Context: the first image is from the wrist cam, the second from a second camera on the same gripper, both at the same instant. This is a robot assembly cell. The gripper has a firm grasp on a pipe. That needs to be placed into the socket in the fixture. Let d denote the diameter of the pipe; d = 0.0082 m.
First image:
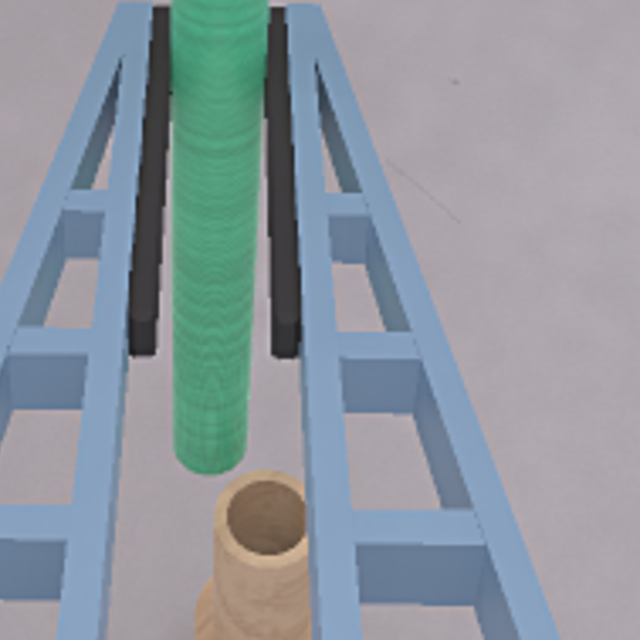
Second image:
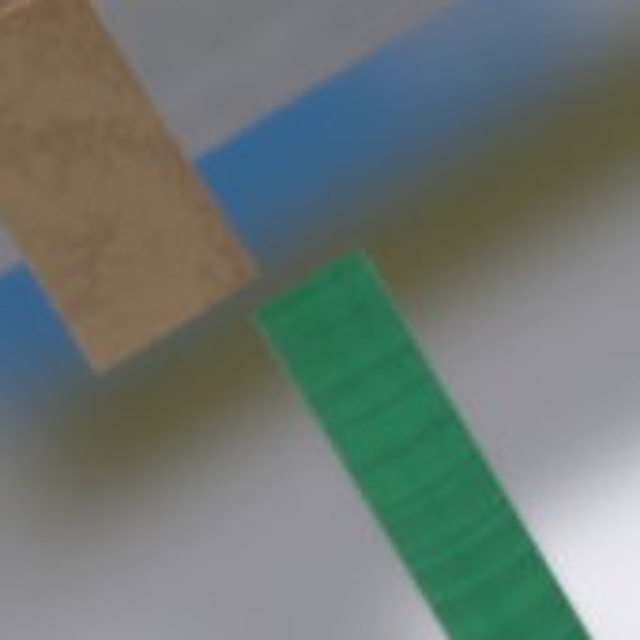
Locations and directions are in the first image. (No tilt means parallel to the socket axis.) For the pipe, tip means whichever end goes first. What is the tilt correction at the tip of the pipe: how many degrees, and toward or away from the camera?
2° toward the camera
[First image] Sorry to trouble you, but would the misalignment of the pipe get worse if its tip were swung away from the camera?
Yes
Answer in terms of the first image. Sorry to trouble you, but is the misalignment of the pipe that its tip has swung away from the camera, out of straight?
Yes
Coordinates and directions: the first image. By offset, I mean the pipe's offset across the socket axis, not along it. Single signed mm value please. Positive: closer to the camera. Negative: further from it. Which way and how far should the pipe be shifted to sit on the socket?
7.4
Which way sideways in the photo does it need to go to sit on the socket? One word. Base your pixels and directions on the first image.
right
